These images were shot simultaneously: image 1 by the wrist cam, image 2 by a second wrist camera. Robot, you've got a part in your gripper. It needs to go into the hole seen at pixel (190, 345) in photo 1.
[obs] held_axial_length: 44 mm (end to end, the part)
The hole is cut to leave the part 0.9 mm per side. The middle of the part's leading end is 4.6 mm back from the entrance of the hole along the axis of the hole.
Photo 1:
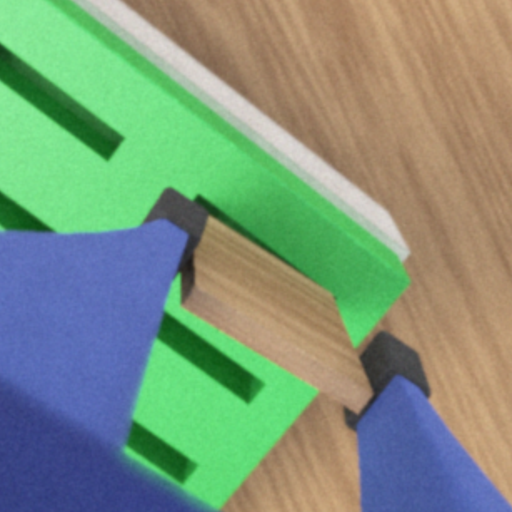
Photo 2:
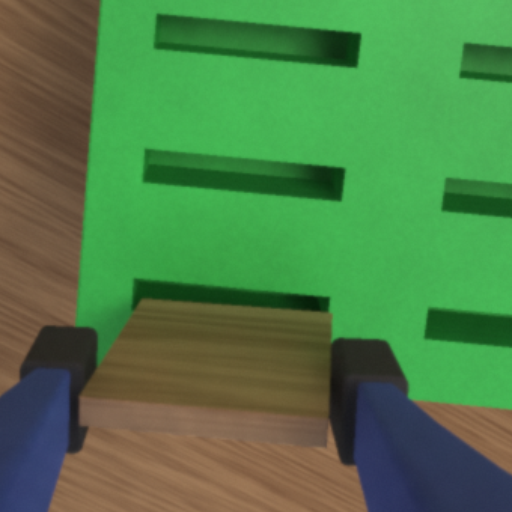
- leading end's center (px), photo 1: (257, 258)
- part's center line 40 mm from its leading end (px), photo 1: (276, 340)
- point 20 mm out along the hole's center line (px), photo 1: (181, 382)
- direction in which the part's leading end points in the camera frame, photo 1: [-0.09, -0.36, 0.93]
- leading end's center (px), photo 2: (235, 316)
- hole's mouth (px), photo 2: (243, 175)
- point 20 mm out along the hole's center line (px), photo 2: (246, 200)
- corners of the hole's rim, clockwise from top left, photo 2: (144, 148), (345, 167), (341, 201), (141, 182)
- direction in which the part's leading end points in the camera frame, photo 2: [0.14, -0.15, 0.98]
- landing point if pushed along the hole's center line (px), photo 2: (235, 308)
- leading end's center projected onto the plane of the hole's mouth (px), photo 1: (257, 252)

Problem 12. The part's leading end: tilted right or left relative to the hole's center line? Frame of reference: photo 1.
left

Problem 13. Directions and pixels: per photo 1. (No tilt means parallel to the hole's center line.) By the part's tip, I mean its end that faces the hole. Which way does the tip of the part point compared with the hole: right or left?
Left

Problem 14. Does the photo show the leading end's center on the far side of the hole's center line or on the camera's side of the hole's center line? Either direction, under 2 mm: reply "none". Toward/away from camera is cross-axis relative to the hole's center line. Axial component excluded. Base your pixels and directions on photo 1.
camera's side

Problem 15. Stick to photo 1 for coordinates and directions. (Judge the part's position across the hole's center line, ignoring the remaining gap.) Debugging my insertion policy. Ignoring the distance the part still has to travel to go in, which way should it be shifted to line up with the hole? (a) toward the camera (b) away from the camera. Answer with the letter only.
b

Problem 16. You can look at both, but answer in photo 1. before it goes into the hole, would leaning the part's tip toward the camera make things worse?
yes

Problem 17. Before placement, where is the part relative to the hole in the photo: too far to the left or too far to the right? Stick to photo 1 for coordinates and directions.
It's too far to the right.

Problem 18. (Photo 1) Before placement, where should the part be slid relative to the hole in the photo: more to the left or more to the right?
It should be slid more to the left.

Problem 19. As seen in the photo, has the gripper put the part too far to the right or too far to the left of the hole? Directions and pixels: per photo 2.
It has put it too far to the left.

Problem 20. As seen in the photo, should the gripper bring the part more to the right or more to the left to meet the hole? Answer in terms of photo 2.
It should bring it more to the right.

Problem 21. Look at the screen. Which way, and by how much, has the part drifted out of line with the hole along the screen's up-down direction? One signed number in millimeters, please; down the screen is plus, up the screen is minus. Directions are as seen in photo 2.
+23 mm

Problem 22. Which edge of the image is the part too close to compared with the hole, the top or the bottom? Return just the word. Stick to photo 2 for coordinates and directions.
bottom

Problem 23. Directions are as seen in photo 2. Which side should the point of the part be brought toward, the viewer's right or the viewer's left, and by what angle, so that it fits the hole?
The viewer's left, 6°
